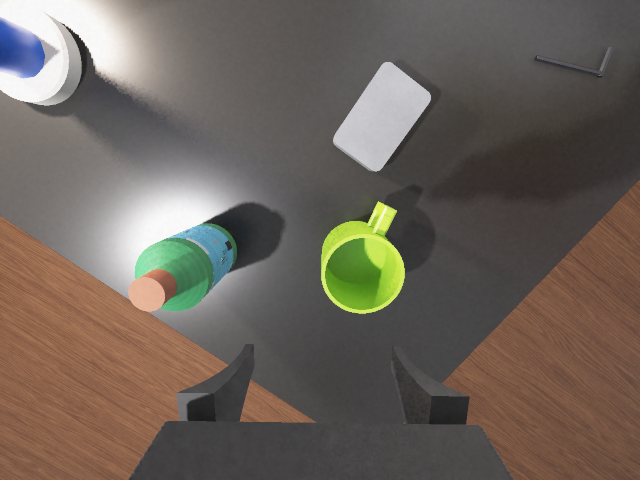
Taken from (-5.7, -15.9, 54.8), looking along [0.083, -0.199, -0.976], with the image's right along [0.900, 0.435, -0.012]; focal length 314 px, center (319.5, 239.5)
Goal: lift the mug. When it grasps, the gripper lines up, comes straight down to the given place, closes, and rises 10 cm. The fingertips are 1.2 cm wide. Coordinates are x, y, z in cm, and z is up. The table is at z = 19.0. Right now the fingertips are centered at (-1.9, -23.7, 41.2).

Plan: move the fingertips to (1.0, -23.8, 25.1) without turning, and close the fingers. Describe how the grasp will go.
It's held firmly, and lifts cleanly.

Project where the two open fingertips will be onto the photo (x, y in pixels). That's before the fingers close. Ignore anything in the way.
(315, 274) and (382, 274)

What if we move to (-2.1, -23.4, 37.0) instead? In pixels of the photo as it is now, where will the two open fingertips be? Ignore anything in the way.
(268, 309) and (376, 310)

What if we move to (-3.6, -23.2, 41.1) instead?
(225, 330) and (363, 332)

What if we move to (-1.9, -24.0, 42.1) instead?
(247, 370) and (392, 372)

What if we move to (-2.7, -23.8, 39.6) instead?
(246, 332) and (370, 333)
